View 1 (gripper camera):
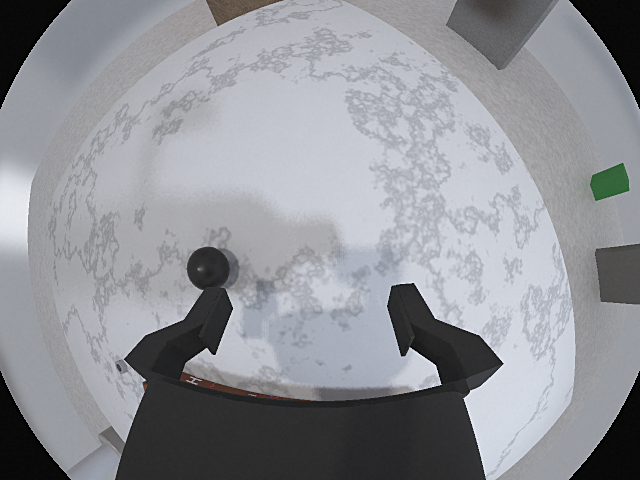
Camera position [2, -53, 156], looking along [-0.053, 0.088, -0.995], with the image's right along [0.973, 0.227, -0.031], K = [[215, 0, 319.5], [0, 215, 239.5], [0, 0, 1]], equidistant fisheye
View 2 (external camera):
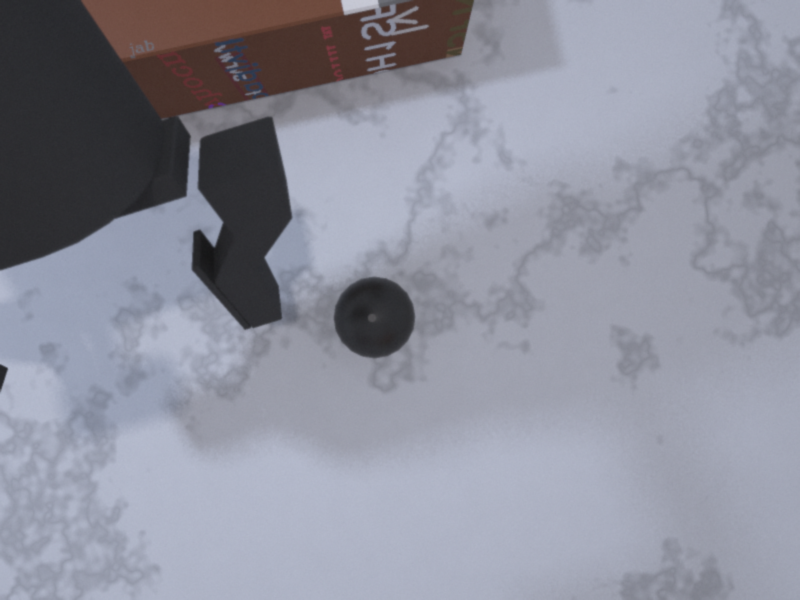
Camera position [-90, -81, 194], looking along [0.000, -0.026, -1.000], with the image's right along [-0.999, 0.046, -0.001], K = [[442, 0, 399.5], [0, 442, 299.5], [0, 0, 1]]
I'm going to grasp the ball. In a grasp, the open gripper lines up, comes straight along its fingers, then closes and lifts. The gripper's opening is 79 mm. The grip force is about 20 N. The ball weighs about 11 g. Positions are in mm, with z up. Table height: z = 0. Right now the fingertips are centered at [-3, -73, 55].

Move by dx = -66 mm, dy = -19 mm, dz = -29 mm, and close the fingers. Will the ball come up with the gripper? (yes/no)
no

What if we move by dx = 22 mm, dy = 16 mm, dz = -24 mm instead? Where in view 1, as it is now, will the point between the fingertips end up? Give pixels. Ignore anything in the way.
[353, 274]

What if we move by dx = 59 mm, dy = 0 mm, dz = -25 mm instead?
[404, 311]

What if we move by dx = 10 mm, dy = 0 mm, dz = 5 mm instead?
[326, 306]

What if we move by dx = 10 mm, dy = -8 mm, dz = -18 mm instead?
[323, 312]

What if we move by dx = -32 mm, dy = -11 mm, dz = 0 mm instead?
[240, 303]

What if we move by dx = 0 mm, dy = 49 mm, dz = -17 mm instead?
[329, 208]

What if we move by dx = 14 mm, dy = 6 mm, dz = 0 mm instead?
[338, 295]
